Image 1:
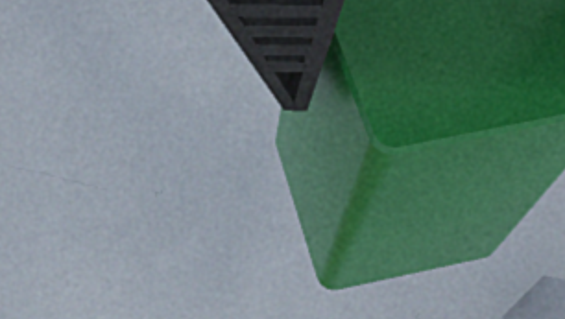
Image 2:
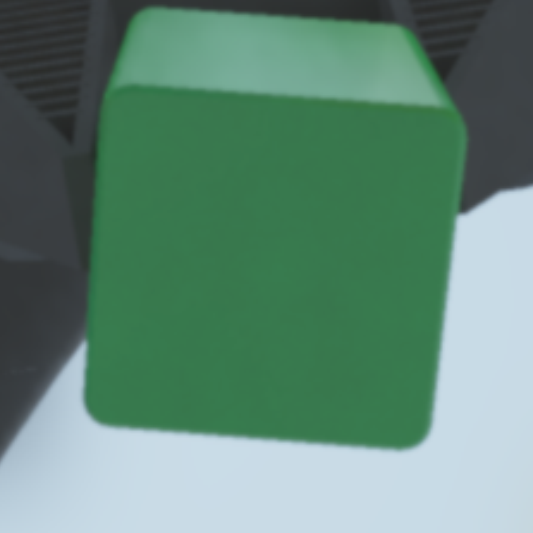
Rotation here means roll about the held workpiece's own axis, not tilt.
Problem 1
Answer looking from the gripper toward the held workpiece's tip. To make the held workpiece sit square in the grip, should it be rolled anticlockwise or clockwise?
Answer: Clockwise
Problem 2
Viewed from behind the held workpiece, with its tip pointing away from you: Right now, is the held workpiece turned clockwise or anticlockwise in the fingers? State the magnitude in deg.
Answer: 13° anticlockwise
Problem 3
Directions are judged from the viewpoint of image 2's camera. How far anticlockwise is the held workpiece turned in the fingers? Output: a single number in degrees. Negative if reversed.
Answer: -13
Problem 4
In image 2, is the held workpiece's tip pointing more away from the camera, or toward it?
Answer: Toward
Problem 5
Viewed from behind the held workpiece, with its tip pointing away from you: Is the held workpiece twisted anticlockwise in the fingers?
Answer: Yes
